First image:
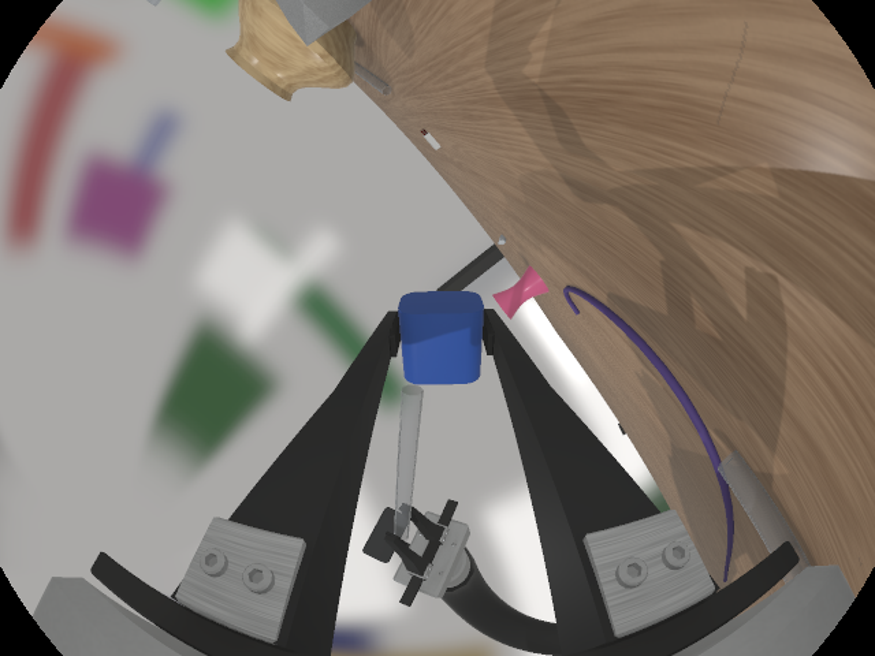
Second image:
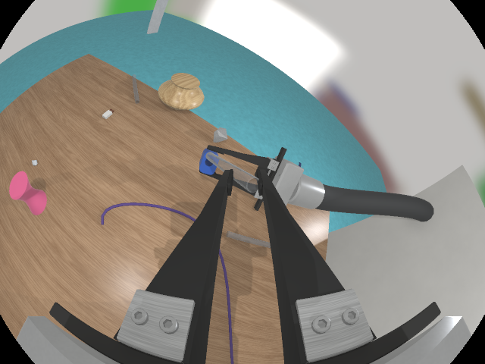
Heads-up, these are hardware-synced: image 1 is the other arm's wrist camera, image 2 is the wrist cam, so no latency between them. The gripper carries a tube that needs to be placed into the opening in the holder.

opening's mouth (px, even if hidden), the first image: [437, 368]
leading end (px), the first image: [412, 390]
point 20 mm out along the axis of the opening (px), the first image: [438, 402]
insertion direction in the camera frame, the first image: [-0.02, -0.90, -0.44]
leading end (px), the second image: [209, 156]
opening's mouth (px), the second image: [209, 162]
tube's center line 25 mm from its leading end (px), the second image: [214, 159]
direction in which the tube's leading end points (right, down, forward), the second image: [-0.40, -0.29, 0.87]
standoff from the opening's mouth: 16.0 mm
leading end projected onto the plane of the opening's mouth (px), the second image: [209, 153]
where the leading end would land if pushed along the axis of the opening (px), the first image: [410, 362]
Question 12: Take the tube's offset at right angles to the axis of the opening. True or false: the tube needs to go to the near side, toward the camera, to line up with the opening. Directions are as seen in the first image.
True
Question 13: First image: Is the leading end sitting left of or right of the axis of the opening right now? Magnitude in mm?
11.8 mm left
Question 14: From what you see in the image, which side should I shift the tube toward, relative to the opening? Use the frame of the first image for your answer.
The right
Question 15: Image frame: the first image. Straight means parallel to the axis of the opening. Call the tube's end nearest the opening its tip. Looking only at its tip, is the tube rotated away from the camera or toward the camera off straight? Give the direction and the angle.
Away from the camera, 7°
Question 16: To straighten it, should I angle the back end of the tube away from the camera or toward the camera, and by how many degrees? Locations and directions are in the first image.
Away from the camera, 7 degrees
